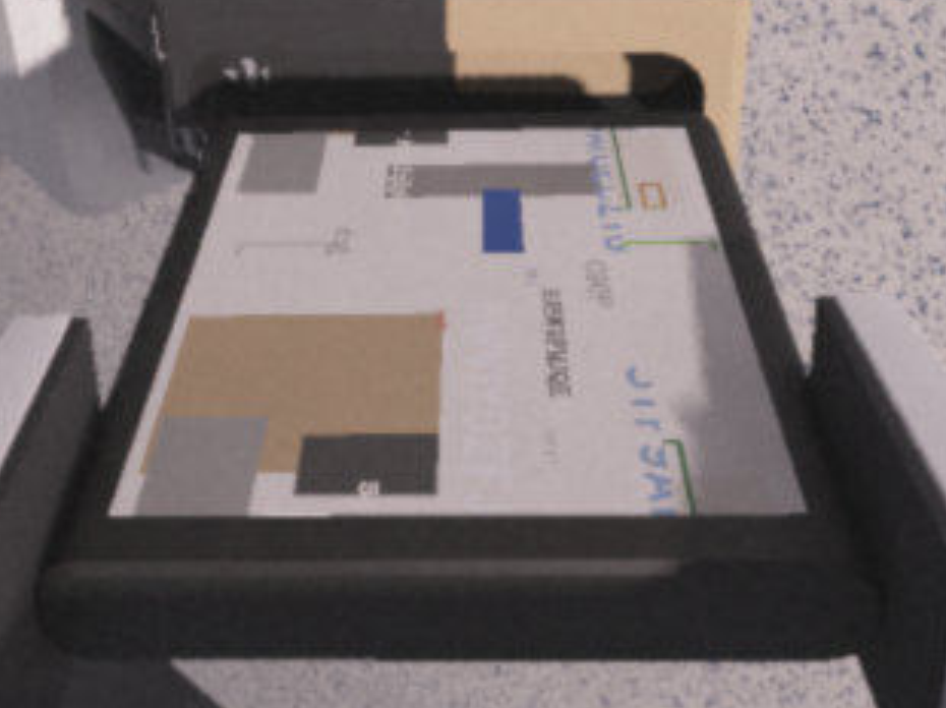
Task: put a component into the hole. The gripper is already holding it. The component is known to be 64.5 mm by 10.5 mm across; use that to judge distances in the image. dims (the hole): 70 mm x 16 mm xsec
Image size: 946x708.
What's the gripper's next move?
Tilt the component's tail end 2 degrees left and 3 degrees away from the camera, pivoting on its leading end. Move the component 3.1 mm left. Then push it straight in.
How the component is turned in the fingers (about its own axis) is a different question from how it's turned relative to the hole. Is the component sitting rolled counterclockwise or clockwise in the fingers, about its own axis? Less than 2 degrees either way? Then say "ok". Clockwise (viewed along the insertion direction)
ok
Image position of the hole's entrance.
(442, 102)
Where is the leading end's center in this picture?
(461, 147)
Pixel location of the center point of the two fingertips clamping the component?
(454, 413)
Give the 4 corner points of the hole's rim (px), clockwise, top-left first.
(181, 49), (708, 51), (700, 154), (195, 149)
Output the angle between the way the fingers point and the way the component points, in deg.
4 degrees
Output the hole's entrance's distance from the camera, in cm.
16.5 cm
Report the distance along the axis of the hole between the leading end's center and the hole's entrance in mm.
10.8 mm
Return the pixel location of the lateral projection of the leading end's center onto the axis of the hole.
(437, 146)
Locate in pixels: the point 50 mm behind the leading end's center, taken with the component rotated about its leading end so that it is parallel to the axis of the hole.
(435, 457)
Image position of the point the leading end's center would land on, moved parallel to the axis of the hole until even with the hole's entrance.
(465, 102)
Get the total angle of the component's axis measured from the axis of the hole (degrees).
4 degrees
